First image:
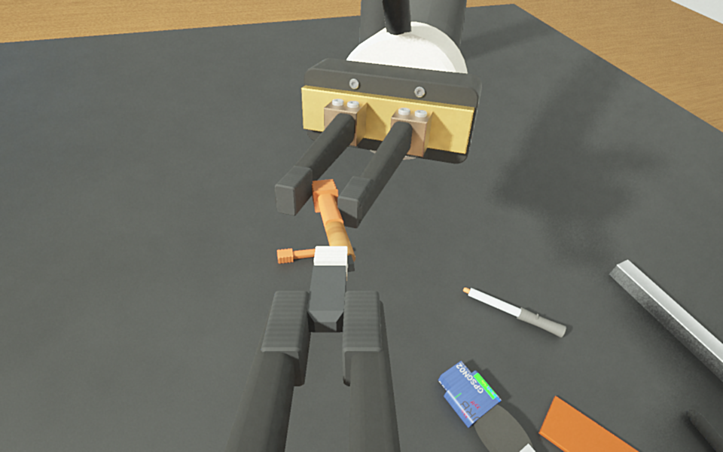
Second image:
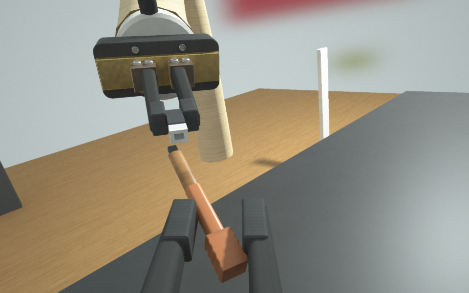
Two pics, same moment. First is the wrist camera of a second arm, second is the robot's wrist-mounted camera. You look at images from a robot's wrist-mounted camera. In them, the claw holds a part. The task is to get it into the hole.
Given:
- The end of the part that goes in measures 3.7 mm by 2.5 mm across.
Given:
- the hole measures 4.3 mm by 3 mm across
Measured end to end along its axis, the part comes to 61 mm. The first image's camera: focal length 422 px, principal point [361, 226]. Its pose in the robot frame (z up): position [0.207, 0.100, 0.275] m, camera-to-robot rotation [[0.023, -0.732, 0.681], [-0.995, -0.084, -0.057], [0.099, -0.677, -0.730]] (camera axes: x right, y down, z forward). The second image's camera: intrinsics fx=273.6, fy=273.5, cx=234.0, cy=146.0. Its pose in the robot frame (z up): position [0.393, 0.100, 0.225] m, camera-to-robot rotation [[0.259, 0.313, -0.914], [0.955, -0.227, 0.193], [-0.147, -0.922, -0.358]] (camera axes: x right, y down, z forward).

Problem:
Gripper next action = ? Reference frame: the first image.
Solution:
Swing the part's back end 10° right and 10° toward the camera, pivoting on its leading end. Shift the part 4.3 mm left and 4.3 mm toward the camera. Then guide it straight in.

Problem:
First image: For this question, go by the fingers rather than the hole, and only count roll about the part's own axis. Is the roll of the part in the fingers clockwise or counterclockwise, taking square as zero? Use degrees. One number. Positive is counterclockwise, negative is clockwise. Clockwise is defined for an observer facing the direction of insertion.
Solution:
-8

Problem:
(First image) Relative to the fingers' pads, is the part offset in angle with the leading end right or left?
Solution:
right
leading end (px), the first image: [347, 268]
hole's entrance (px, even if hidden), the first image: [332, 256]
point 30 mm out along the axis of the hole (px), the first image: [337, 197]
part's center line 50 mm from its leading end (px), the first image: [325, 199]
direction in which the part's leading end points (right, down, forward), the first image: [0.19, 0.42, -0.89]
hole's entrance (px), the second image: [179, 136]
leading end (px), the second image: [171, 147]
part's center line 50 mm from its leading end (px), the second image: [219, 240]
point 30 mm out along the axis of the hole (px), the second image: [189, 177]
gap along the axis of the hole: 0.8 mm
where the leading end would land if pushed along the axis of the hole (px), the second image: [171, 146]
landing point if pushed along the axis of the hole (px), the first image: [347, 270]

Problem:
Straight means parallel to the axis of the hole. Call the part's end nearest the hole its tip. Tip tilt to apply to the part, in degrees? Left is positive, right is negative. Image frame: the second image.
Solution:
-10°
